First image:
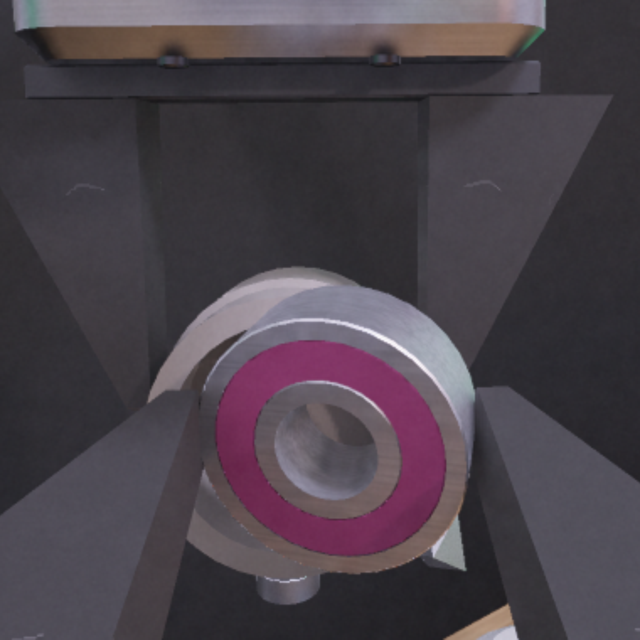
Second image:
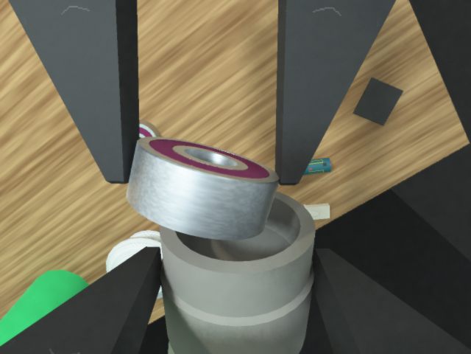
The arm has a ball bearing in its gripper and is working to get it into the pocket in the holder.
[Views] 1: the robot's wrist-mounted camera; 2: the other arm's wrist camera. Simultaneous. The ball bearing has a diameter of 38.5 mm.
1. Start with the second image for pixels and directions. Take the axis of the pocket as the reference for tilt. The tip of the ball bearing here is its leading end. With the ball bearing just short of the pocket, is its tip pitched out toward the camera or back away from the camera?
Out toward the camera
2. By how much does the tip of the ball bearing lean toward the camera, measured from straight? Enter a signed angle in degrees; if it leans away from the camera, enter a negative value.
11°
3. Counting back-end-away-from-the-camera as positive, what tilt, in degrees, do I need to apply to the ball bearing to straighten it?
-11 degrees
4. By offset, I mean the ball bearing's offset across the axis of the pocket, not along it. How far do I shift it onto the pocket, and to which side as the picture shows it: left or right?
11 mm to the right
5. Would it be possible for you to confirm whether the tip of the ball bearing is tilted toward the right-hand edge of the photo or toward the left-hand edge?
It is tilted toward the left-hand edge.
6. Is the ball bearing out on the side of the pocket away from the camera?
No
